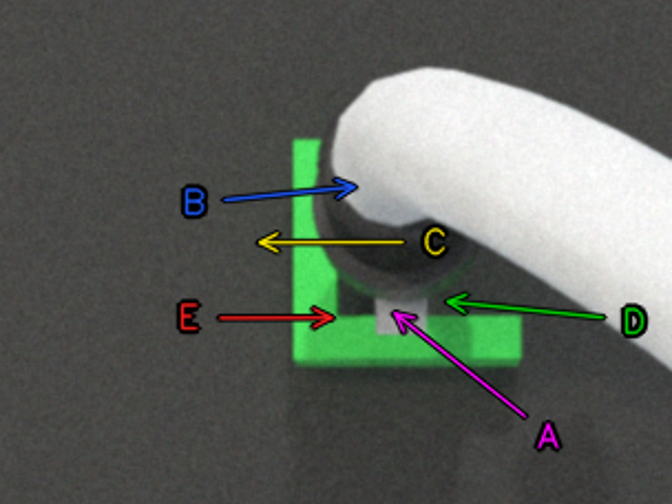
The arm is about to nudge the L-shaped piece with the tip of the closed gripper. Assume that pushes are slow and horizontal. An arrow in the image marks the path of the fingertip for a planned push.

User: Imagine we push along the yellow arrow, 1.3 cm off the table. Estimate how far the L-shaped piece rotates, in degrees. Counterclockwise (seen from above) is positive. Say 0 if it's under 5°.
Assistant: 19
